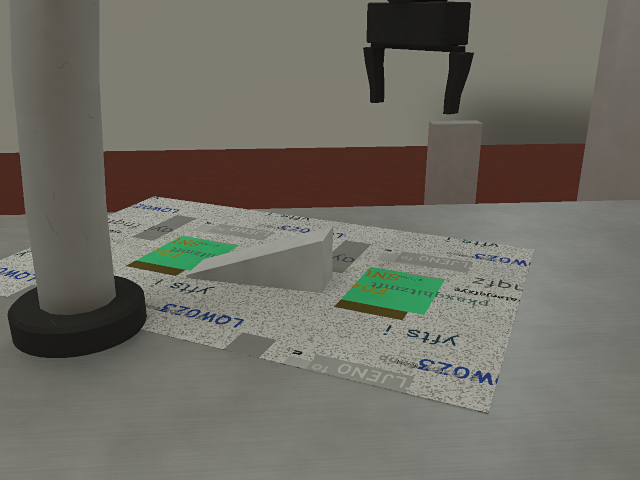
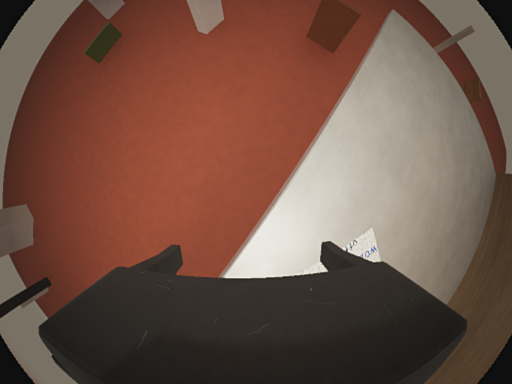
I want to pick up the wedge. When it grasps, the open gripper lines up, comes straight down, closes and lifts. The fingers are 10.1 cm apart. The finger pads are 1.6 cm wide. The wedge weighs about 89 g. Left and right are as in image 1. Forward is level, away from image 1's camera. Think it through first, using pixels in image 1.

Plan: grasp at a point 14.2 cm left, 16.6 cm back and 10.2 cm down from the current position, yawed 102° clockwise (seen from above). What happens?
Open fingertips: (224, 255) and (325, 237)
Their height above the table: 0.7 cm
Way in: a finger hits the wedge at (226, 254).
Answer: A finger hits the wedge on the way in.
